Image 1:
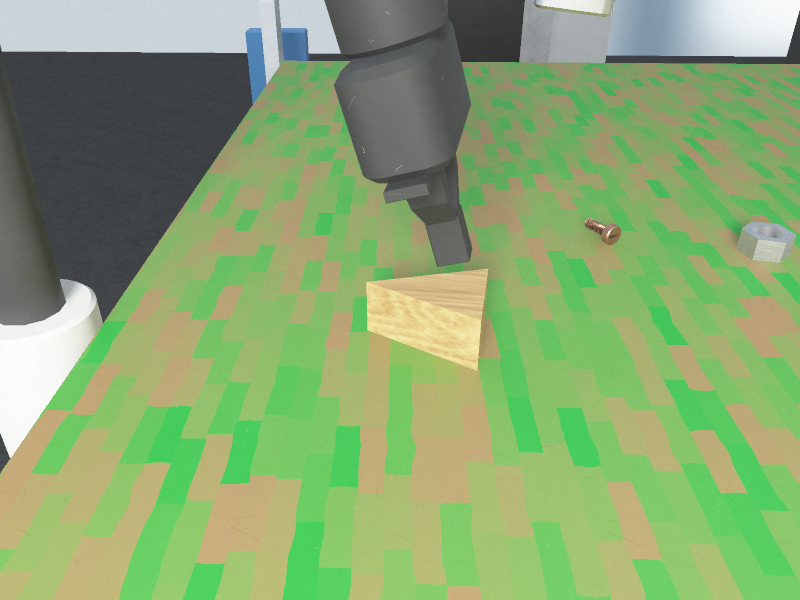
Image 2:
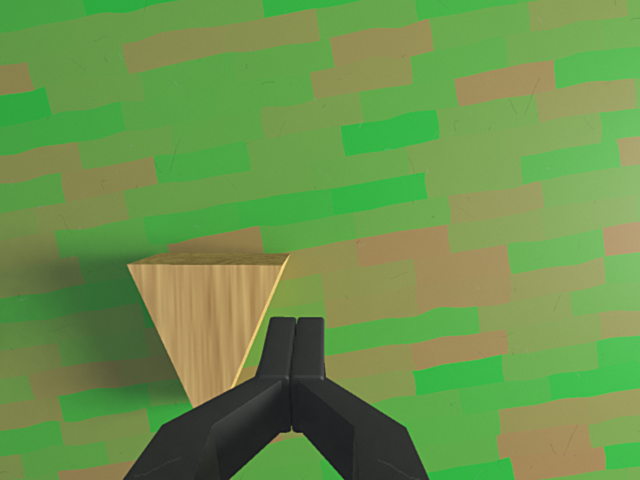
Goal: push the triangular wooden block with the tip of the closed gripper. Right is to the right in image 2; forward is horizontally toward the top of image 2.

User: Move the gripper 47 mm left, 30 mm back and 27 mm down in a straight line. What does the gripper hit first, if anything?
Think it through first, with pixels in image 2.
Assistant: Path of the gripper's tip: [297, 341] to [189, 390]
Height above the table: 91 mm to 63 mm
Nothing is in the way.
Answer: Nothing
